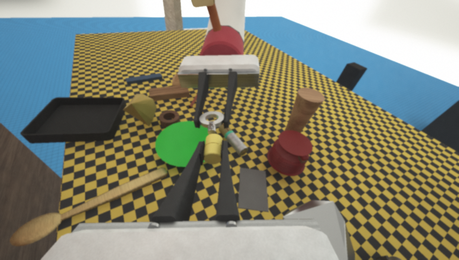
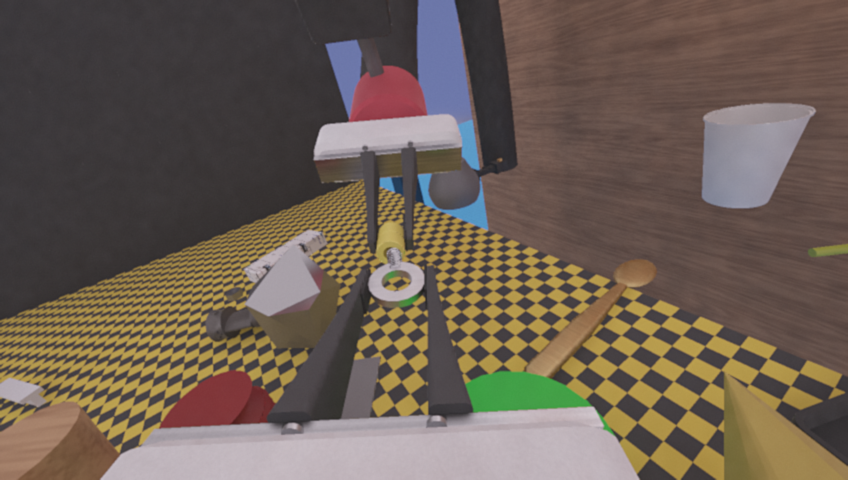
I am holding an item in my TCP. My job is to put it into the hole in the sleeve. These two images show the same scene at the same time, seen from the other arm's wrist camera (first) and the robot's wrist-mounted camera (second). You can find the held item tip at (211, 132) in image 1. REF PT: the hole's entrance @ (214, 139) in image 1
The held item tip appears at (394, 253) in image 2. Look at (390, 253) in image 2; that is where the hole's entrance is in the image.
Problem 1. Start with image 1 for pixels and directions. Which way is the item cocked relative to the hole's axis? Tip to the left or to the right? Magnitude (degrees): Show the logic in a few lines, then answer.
Tip at (211, 132)
30 mm back along its center line: (212, 116)
If it were straight, that would be at (213, 113)
The difference has a component of 1.4 px to the left
At about 0.9 px/mm, that's 1.4 / 0.9 = 1.6 mm
Its tail end leans asin(1.6 / 30) = 3° that way, so its tip points to the right
Answer: 3 degrees right

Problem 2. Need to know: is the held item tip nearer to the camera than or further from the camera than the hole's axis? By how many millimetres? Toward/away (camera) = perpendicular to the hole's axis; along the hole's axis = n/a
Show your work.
Image 1: tip at (211, 132), hole at (214, 139)
Image 2: tip at (394, 253), hole at (390, 253)
Let g be the gap along the axis, d the offset away from image 1's camera, and s the offset to the right in image 1
s ≈ -3.0 mm
In image 1 it looks 6.3 mm out along the axis: 0.72 g - 0.69 d - 0.01 s = 6.3
In image 2 it looks 0.0 mm out along the axis: 0.53 g + 0.8 d + 0.29 s = 0.0
Solving: g = 6.0 mm, d = -2.9 mm
Answer: 2.9 mm nearer

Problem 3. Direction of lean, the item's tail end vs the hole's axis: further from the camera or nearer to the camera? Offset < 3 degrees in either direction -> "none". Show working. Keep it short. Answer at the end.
Tip at (211, 132)
30 mm back along its center line: (212, 116)
If it were straight, that would be at (213, 113)
The difference has a component of 2.5 px further from the camera
At about 0.7 px/mm, that's 2.5 / 0.7 = 3.6 mm
Its tail end leans asin(3.6 / 30) = 7° that way, so its tip points nearer to the camera
Answer: further
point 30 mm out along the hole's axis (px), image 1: (215, 119)
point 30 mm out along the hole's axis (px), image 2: (388, 285)
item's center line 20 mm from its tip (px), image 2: (396, 278)
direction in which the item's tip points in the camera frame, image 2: [-0.14, -0.58, 0.81]
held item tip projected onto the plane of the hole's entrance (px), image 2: (394, 247)
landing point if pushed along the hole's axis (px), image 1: (211, 136)
